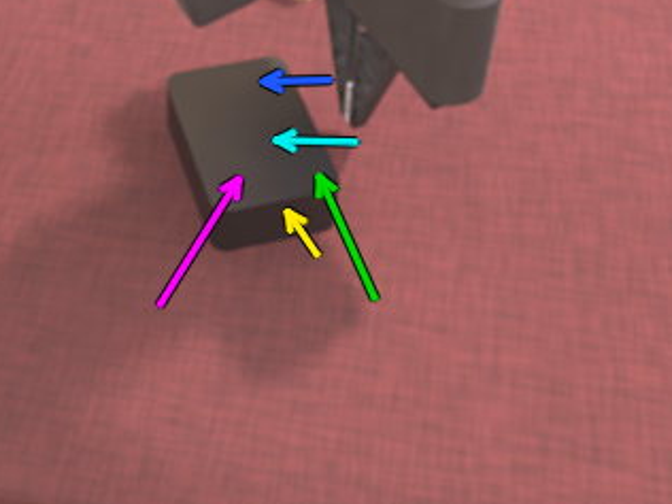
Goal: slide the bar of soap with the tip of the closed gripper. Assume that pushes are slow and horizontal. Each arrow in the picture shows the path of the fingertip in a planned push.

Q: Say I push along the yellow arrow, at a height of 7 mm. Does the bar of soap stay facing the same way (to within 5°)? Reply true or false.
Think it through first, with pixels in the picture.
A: The push goes from (317, 254) to (287, 211).
In the picture, it goes mostly up.
The center of mass is at (249, 149). Projected to the push's height, it's at (248, 158).
The push's line passes through the center of mass.
Pushing up, through the center of mass, slides it with almost no turn.
Answer: true
